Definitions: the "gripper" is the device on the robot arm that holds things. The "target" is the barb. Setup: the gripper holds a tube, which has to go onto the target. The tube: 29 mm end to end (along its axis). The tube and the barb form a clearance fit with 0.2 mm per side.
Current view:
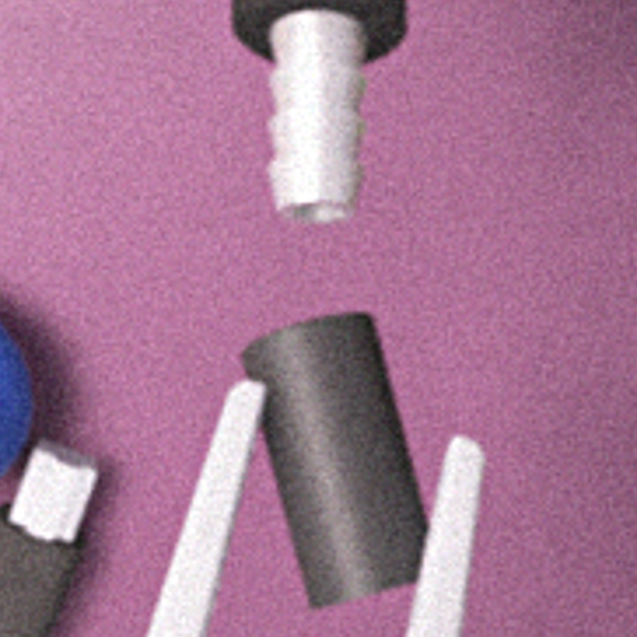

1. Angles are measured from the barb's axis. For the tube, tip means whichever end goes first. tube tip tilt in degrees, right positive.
-16
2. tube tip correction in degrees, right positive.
16
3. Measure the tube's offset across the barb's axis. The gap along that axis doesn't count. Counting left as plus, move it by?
-0.8 mm
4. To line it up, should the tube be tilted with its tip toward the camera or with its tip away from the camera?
Tilt it 3° with its tip away from the camera.
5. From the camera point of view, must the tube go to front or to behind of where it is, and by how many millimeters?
To front, 8.7 mm
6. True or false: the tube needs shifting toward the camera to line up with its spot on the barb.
True
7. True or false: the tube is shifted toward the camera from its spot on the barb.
False
